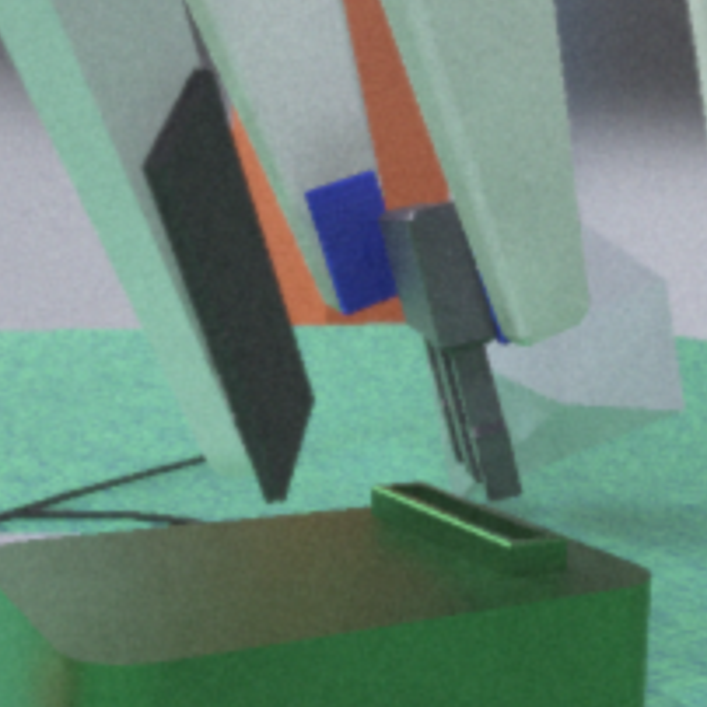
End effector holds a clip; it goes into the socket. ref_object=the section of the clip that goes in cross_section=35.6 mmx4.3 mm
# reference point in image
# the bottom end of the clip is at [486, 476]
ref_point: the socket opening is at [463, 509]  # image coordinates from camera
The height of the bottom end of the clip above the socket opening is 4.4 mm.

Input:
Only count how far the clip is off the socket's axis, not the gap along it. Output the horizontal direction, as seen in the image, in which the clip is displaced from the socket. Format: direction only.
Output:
right

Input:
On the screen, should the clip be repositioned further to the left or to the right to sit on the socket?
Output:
It should be repositioned further to the left.

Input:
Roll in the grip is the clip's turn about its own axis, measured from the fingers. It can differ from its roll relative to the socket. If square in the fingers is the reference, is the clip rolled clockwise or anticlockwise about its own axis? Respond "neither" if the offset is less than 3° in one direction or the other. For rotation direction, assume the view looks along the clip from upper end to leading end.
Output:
clockwise

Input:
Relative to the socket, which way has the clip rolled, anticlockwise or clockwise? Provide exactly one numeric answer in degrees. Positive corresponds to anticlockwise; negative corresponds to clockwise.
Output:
-20

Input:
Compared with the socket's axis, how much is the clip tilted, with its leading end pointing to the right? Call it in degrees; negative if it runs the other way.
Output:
15

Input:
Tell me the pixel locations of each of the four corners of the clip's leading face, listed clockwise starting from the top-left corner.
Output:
[454, 460], [482, 452], [524, 494], [490, 503]

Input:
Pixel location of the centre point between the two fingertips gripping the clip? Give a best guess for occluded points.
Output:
[450, 316]

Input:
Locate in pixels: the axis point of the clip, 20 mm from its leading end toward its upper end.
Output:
[449, 334]

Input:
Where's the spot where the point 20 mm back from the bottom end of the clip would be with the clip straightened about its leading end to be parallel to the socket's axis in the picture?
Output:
[490, 330]

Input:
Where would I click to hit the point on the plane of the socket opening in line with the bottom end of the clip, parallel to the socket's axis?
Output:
[485, 507]
